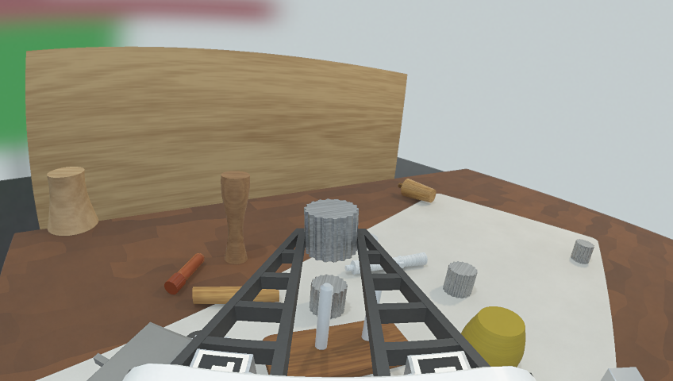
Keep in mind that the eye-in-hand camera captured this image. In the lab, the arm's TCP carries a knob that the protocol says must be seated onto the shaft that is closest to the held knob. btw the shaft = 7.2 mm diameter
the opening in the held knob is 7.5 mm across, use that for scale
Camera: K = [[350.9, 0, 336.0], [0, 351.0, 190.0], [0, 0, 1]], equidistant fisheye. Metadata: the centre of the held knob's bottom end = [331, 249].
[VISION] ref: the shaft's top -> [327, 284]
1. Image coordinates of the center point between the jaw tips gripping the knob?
[331, 232]
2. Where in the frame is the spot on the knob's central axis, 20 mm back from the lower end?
[331, 212]
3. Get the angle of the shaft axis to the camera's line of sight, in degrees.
57 degrees
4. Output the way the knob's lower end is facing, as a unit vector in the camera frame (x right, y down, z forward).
[-0.01, 0.95, 0.32]
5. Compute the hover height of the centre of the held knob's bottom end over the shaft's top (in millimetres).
23.4 mm
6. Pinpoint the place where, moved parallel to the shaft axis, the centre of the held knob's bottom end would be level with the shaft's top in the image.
[327, 288]
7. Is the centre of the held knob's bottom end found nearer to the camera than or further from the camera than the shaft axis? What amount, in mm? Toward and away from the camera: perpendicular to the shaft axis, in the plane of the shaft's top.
nearer, 3.8 mm
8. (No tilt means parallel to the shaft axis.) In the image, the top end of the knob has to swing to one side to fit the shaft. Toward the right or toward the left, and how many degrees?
Toward the right, 5°
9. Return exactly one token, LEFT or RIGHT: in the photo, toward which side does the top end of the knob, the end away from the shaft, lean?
LEFT
